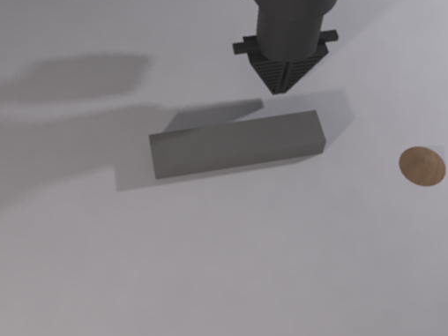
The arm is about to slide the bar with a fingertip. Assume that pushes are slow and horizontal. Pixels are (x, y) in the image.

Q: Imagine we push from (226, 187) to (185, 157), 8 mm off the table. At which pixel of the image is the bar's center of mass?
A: (236, 144)

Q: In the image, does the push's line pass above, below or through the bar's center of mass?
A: Below it

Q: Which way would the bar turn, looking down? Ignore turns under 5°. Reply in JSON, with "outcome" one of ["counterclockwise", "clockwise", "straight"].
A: {"outcome": "clockwise"}
